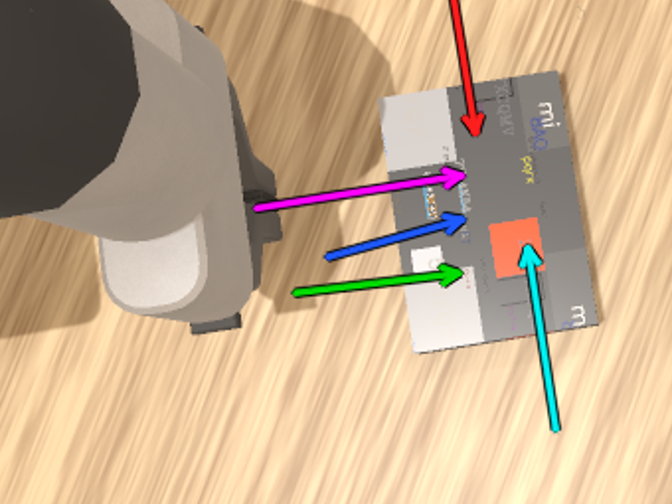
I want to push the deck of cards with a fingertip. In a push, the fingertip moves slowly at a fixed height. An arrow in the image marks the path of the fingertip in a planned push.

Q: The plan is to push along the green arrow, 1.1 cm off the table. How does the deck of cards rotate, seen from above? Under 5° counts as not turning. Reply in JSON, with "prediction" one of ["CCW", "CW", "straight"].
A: {"prediction": "CCW"}
